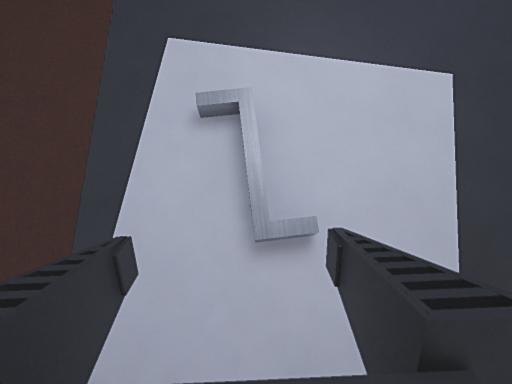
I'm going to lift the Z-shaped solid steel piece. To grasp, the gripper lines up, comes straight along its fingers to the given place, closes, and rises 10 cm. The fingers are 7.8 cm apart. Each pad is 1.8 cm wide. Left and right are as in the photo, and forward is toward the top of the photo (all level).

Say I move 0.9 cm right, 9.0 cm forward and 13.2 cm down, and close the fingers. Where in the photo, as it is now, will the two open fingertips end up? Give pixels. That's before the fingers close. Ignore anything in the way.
(211, 163) and (295, 160)

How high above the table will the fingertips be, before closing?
1.1 cm

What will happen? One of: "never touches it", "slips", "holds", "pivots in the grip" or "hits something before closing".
holds
